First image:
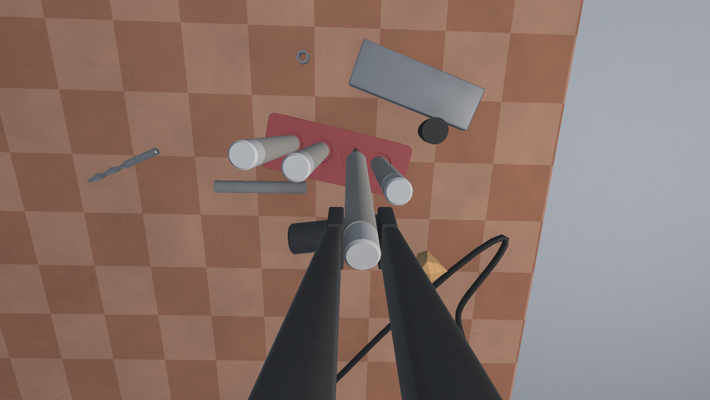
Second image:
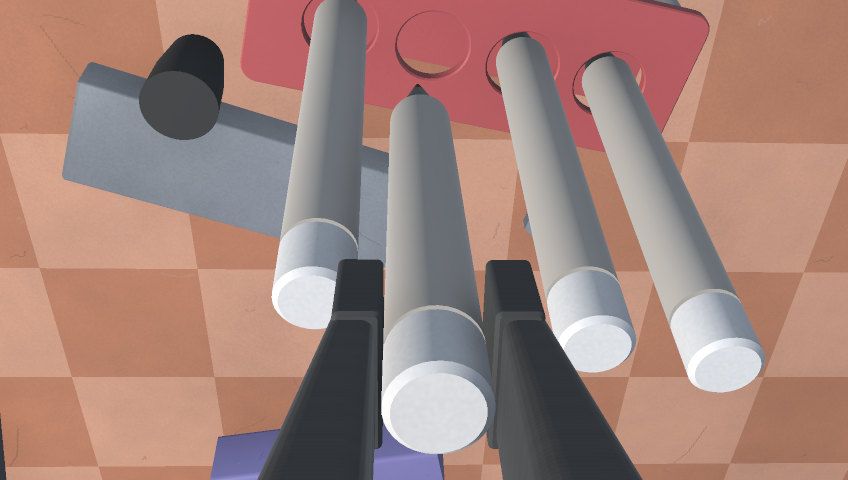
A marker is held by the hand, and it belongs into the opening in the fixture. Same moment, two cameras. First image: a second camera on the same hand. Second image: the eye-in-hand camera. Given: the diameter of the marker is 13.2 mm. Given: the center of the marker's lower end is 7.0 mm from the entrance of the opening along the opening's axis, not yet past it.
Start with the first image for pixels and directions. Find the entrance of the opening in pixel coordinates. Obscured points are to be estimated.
(350, 158)
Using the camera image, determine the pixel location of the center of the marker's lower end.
(355, 149)
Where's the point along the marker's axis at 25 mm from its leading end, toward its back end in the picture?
(355, 159)
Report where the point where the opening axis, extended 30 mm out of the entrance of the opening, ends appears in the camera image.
(349, 162)
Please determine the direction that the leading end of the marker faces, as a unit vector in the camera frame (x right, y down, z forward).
[-0.02, -0.43, 0.90]
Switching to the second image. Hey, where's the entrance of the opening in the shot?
(433, 46)
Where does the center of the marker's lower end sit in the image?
(417, 86)
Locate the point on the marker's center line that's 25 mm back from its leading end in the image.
(419, 117)
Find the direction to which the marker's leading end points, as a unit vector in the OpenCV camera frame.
[-0.02, -0.43, 0.90]
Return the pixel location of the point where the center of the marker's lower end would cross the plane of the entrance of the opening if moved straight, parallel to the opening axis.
(416, 73)
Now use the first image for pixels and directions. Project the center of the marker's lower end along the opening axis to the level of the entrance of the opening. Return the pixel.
(355, 148)
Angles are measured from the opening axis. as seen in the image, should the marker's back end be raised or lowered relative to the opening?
it should be raised.
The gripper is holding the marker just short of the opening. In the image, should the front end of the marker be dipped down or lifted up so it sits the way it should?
down
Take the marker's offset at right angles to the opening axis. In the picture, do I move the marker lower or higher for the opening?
Move it lower in the picture.
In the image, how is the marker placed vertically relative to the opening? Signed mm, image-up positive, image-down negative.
+7 mm
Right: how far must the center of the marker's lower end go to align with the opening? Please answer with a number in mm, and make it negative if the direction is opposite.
-4
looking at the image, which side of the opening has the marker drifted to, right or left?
right
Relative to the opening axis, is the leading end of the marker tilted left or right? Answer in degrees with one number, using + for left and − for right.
1
